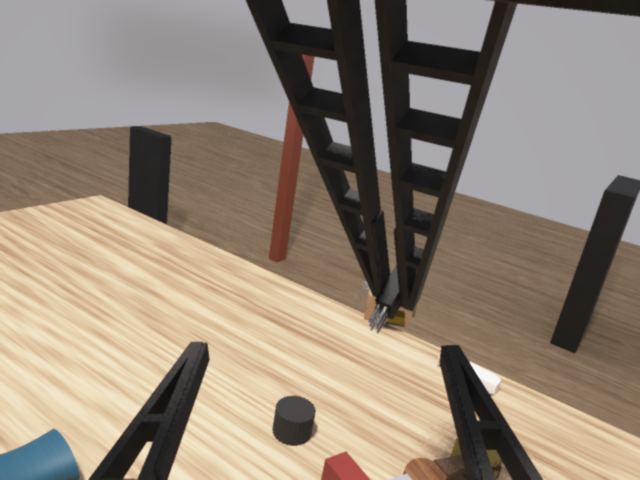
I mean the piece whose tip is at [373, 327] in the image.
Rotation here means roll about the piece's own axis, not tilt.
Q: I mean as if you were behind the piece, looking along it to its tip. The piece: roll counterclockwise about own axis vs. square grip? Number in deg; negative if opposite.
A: -3
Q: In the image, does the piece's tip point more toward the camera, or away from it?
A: Toward
